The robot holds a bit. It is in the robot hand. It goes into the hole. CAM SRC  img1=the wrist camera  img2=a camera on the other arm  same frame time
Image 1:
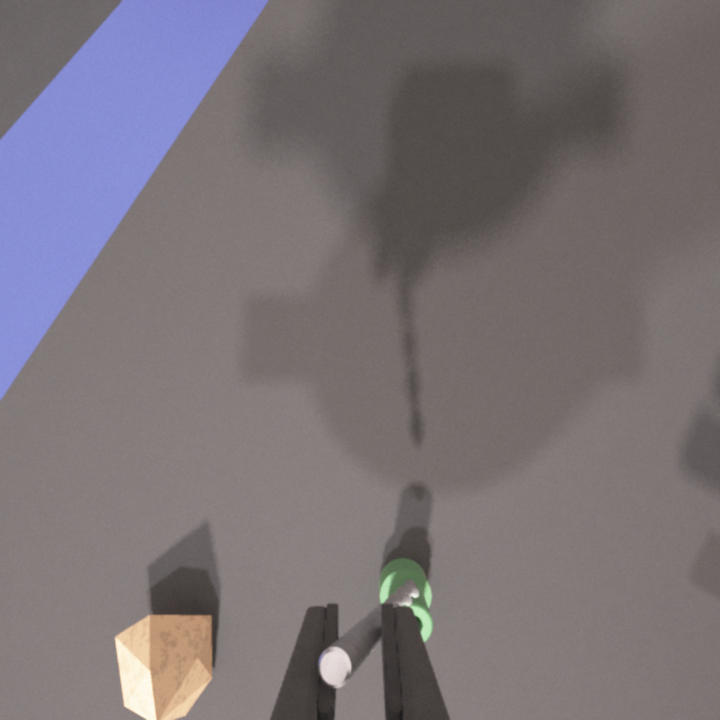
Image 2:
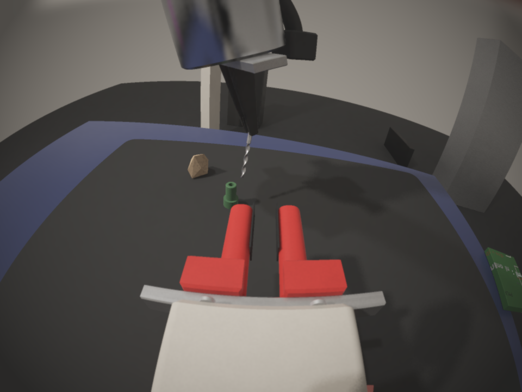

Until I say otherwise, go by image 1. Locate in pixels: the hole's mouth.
x=412, y=625

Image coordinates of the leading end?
x=412, y=588

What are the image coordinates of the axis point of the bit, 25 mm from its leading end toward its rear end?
x=388, y=612

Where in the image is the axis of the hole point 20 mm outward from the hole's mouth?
x=426, y=685

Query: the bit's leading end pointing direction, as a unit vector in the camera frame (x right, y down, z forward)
[0.27, 0.32, 0.91]

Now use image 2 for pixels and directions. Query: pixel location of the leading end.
x=242, y=177

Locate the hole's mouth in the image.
x=231, y=184

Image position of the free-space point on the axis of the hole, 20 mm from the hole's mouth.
x=231, y=163

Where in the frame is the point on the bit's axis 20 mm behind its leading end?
x=246, y=154

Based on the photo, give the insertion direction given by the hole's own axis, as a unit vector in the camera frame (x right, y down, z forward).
[-0.10, 0.79, 0.61]

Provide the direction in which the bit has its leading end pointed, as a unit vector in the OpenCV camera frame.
[-0.19, 0.94, 0.28]

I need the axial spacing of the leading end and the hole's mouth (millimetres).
4.7

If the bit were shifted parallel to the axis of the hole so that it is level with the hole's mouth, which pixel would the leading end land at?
x=242, y=182

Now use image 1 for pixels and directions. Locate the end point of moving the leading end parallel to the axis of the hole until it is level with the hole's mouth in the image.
x=410, y=578

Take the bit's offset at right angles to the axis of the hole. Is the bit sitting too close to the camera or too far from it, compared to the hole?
Too close

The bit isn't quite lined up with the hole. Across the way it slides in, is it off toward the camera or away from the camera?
toward

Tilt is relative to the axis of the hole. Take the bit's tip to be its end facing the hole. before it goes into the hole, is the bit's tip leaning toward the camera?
no

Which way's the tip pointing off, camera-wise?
Away from the camera.

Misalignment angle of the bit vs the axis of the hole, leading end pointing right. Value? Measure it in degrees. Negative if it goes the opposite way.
11.6

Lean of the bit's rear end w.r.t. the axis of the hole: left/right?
left

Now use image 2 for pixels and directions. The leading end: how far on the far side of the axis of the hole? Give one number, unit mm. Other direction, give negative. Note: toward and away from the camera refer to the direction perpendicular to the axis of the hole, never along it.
4.5

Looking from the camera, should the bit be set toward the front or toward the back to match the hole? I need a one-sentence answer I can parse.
It should be set toward the front.
